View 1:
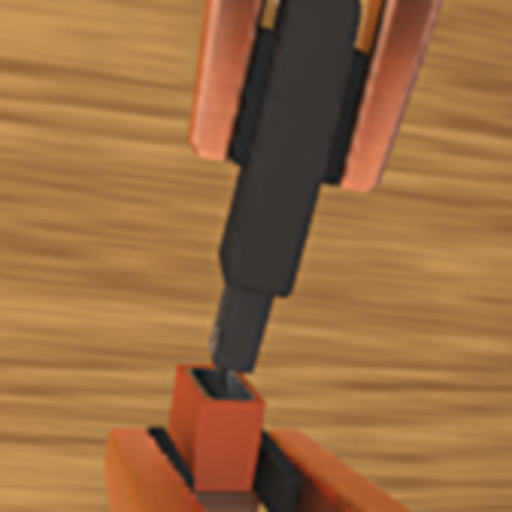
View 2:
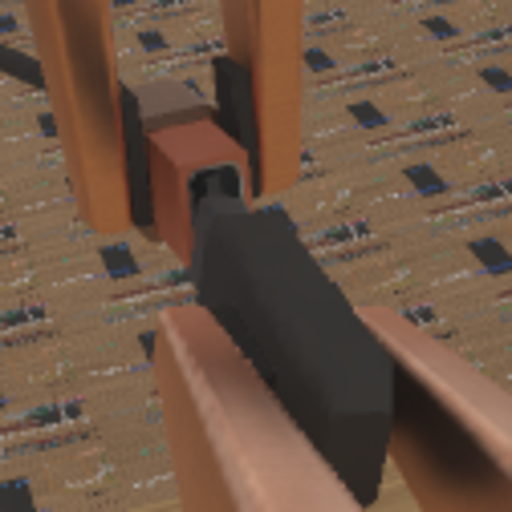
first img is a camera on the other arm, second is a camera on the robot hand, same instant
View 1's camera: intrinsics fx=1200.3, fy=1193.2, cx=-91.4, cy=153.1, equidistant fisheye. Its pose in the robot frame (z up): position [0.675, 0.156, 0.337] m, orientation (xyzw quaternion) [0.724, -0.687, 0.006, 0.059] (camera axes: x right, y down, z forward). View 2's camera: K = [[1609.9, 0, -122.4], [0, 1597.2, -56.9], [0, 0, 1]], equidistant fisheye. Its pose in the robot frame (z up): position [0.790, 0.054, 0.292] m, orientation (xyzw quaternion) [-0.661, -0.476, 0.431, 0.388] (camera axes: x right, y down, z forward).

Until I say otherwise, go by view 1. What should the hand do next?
Swing the held part's back end 7.1° left, pivoting on its tip. Twist it 13.0° counterclockwise, as seen from its back end. Shift the held part 1 mm left and 2 mm towards the camera. Then slide it straight in.
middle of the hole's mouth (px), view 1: [220, 383]
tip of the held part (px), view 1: [230, 357]
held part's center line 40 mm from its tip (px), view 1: [308, 54]
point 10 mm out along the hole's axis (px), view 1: [231, 309]
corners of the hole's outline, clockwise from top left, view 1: [187, 368], [229, 368], [254, 400], [210, 399]
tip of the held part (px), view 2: [216, 239]
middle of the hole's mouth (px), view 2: [218, 212]
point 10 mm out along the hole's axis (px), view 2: [250, 243]
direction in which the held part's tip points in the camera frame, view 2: [-0.03, -0.19, 0.98]
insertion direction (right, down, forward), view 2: [-0.15, -0.19, 0.97]
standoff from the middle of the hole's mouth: 3 mm
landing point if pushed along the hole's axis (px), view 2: [207, 230]
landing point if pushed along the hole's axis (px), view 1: [227, 378]
